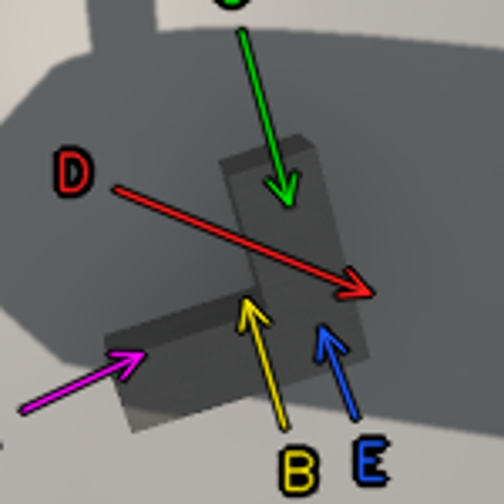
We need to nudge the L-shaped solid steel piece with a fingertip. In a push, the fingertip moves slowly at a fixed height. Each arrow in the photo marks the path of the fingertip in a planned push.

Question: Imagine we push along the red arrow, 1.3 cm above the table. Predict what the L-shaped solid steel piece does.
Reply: It slides, and turns clockwise by about 55° (seen from above).
